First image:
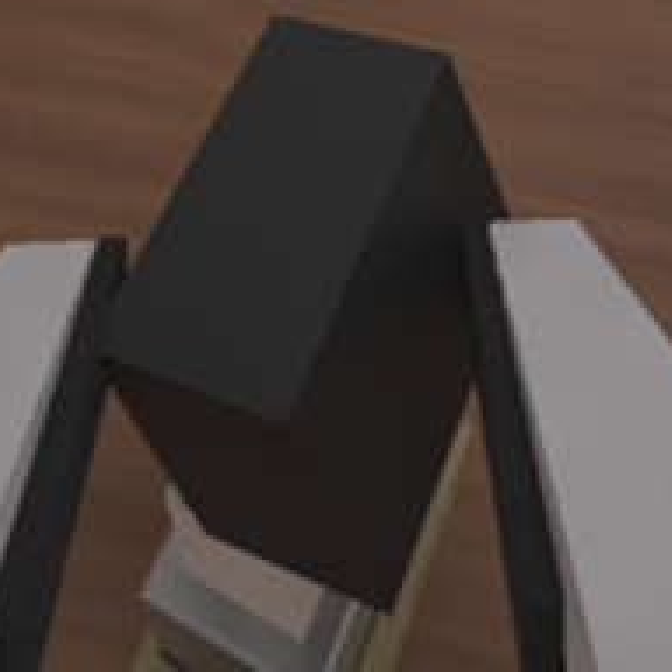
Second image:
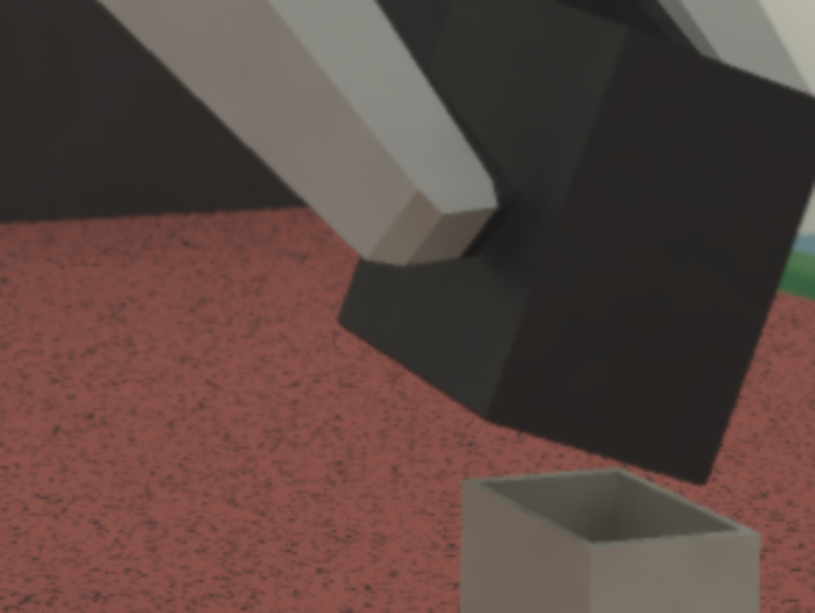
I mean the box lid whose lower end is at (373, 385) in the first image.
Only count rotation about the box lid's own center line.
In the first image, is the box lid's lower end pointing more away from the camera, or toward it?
Away
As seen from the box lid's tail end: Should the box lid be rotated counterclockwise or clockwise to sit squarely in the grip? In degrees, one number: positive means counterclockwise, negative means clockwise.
+28
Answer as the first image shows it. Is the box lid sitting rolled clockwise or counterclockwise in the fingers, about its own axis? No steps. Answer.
Clockwise
